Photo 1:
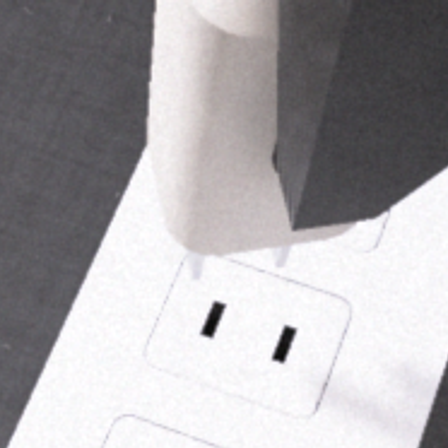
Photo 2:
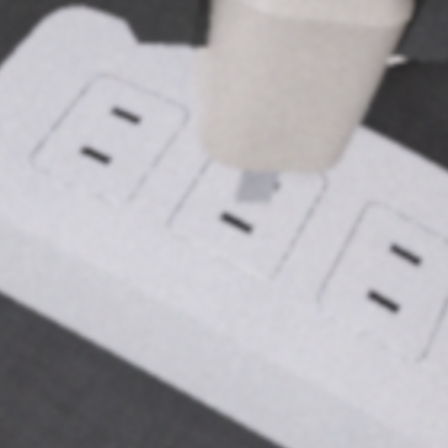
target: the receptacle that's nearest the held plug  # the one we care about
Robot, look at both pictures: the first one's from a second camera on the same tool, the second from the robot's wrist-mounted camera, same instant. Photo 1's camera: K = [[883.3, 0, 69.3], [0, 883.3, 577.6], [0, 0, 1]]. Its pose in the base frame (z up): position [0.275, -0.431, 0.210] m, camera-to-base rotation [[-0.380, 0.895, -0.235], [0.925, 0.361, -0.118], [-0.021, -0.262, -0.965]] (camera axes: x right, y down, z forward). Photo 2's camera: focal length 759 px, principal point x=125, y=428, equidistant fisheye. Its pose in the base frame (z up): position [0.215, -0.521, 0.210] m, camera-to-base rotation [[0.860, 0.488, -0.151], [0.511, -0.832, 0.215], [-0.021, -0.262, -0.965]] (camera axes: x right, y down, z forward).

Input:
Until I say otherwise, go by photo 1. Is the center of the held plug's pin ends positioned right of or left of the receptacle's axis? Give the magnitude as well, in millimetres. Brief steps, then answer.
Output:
Leading end at x=233, y=257, receptacle at x=248, y=331
Gap along the axis ≈ 17.8 mm
Pushed straight in, it lands at x=217, y=321
Its miss has a component of 33.3 px left
Scale that way ≈ 5.92 px/mm
Offset = 33.3 / 5.92 = 5.6 mm
So: 5.6 mm left
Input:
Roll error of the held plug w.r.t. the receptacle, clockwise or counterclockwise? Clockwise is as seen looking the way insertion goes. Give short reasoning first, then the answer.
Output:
Across its leading end, its midline runs from x=187, y=264 to x=280, y=249
Matched to the receptacle, that would run from x=189, y=242 to x=278, y=272
So it's rolled about 31° counterclockwise
So: counterclockwise
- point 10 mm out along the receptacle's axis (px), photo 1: x=259, y=298
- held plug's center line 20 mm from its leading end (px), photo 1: x=256, y=167
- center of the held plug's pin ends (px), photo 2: x=249, y=171
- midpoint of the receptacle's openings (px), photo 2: x=250, y=200
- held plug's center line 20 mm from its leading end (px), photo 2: x=268, y=105
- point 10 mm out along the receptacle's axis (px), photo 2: x=256, y=174
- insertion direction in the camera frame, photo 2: [0.02, 0.26, 0.96]
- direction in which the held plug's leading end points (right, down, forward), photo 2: [-0.02, 0.24, 0.97]
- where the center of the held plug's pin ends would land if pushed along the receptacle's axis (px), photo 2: x=238, y=220
